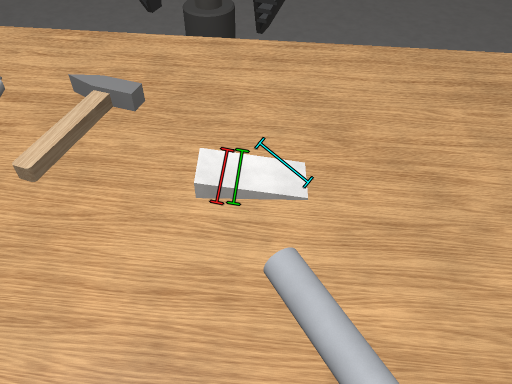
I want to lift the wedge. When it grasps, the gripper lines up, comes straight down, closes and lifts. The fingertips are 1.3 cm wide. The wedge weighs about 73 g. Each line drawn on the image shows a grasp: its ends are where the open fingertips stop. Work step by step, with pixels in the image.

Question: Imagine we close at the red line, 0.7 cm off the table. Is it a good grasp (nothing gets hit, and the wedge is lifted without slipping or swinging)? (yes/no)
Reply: Open fingertips: (216, 202) and (227, 149)
Way in: clear.
The fingers overlap it by 1.2 cm from their tips.
Width at the pads: 5.5 cm
Once gripped, the pads press on it head-on.
Weight: about 73 g
Center of mass: (238, 175), 1.8 cm horizontally from the middle of where it's gripped
The pads can hold that.
Answer: yes
